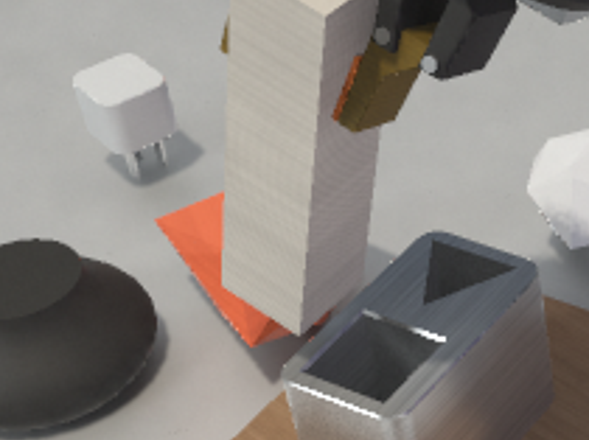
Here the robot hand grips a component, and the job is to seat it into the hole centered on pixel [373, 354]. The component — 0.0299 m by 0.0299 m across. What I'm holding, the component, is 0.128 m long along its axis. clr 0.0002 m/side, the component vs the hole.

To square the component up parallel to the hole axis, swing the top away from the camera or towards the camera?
away
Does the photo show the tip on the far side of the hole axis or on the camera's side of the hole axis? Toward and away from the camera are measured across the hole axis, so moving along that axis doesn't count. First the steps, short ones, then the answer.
Tip at (292, 282), hole at (373, 354)
Gap along the axis ≈ 16.8 mm
Pushed straight in, it lands at (302, 323)
Its miss has a component of 45.4 px away from the camera
Scale that way ≈ 2.08 px/mm
Offset = 45.4 / 2.08 = 21.8 mm
So: far side
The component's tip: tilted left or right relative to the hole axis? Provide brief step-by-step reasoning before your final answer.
Tip at (292, 282)
50 mm back along its center line: (301, 170)
If it were straight, that would be at (261, 150)
The difference has a component of 34.9 px right
At about 3.58 px/mm, that's 34.9 / 3.58 = 9.7 mm
Its top leans asin(9.7 / 50) = 11° that way, so its tip points left
So: left
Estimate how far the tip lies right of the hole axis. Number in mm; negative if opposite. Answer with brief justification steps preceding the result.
Tip at (292, 282), hole at (373, 354)
Gap along the axis ≈ 16.8 mm
Pushed straight in, it lands at (302, 323)
Its miss has a component of 62.0 px left
Scale that way ≈ 3.31 px/mm
Offset = 62.0 / 3.31 = 18.7 mm
So: -18.7
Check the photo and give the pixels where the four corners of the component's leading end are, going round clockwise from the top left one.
(221, 285), (286, 231), (362, 280), (299, 336)
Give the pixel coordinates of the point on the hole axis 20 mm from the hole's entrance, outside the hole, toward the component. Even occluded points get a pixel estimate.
(362, 305)
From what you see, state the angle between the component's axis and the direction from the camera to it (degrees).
40°
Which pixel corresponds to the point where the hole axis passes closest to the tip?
(364, 313)
